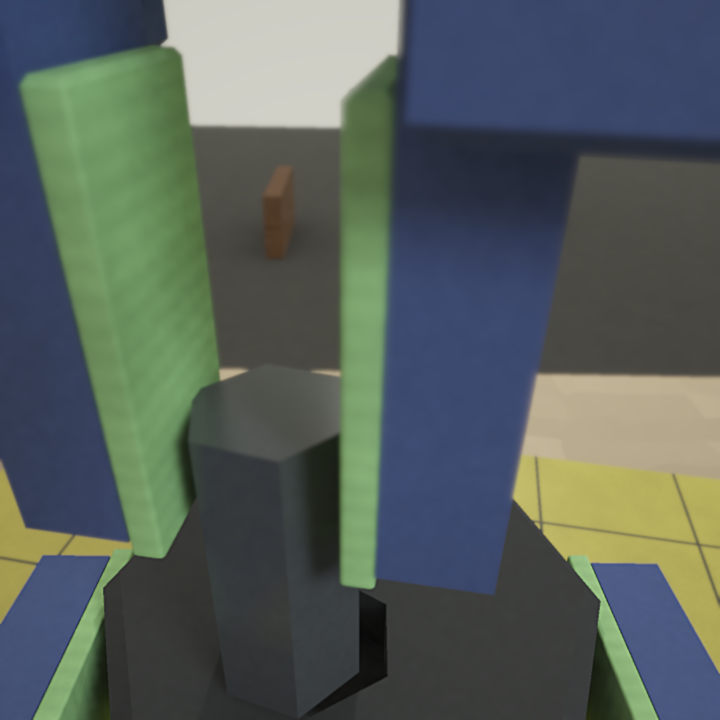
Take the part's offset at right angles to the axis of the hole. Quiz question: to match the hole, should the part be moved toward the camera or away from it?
Away from it
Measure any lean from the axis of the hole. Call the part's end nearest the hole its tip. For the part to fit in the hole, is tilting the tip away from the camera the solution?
Yes
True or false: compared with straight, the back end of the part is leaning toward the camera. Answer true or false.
false
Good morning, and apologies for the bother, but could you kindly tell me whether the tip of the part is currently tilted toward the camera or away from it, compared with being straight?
Toward
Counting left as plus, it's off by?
2.5 mm
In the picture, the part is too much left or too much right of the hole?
Too much left
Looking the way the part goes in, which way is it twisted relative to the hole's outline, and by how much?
Counterclockwise, 11.6°
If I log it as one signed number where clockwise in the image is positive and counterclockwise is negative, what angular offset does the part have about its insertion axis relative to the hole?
-11.6°
